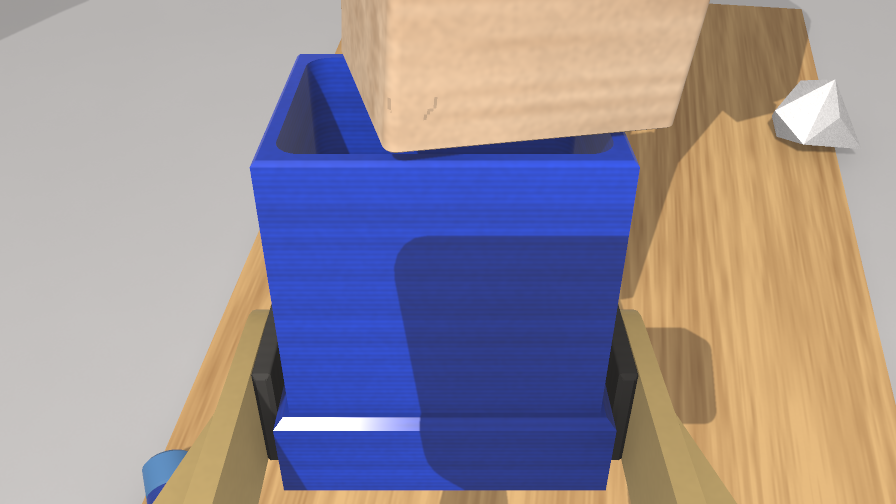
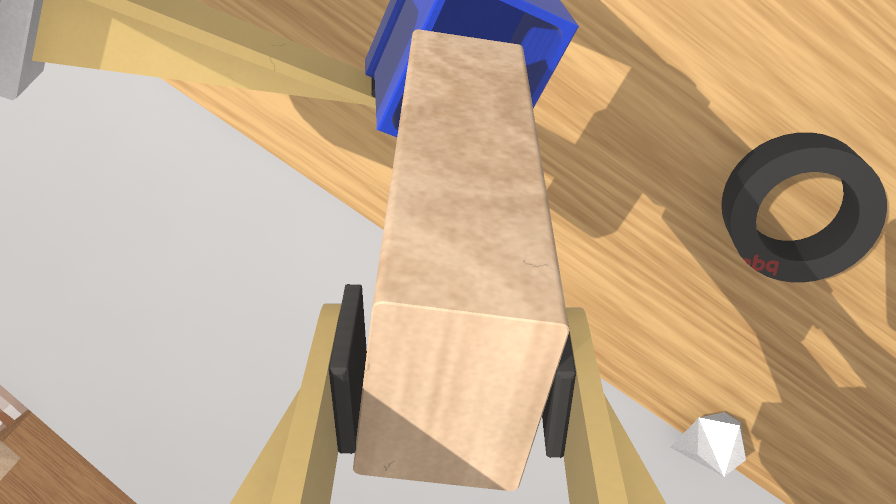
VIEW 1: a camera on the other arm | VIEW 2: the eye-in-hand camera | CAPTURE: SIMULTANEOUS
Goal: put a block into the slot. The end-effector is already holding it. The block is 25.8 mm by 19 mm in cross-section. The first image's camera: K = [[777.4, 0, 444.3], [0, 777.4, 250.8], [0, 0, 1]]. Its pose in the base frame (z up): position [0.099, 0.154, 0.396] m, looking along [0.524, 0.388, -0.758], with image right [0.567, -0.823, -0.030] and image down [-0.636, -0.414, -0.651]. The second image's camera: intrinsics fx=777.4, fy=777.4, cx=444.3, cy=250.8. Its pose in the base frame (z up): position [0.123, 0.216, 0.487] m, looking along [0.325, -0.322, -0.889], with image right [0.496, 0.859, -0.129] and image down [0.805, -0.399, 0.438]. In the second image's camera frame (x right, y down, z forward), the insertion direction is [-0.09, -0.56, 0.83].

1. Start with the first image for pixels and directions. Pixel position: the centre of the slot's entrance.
[444, 100]

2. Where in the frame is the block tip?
[499, 86]

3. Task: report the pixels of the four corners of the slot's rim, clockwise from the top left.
[309, 57], [580, 57], [618, 154], [271, 154]

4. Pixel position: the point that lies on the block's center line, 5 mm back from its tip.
[506, 34]

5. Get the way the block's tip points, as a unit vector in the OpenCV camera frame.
[-0.08, 0.77, 0.63]

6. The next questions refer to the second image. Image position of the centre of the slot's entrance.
[475, 80]

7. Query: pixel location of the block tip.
[457, 106]

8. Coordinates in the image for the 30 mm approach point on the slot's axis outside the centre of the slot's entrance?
[500, 157]

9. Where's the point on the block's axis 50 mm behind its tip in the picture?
[454, 278]

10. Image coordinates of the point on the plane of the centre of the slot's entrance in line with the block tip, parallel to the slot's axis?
[456, 101]

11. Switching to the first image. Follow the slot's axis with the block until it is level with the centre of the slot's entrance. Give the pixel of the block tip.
[498, 106]

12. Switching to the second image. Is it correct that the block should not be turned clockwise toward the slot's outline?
No

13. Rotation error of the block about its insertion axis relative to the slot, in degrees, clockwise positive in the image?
-17

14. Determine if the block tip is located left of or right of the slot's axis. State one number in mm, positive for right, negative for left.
-4.4

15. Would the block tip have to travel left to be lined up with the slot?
No

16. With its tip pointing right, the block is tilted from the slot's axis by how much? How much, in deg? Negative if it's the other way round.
7

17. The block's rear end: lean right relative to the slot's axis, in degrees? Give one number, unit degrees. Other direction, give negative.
-7

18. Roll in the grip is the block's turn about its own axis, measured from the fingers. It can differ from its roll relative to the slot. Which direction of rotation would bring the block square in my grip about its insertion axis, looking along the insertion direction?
Counterclockwise

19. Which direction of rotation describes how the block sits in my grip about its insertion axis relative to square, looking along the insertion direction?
Clockwise

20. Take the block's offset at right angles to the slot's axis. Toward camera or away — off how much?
2.8 mm away from the camera.

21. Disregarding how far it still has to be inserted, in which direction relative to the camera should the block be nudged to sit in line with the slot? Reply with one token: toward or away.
toward

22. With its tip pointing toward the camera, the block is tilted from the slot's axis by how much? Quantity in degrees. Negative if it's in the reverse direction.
0

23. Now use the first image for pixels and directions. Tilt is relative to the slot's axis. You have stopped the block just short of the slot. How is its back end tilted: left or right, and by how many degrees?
Right, 5°

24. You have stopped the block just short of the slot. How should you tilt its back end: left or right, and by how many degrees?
Left, 5°
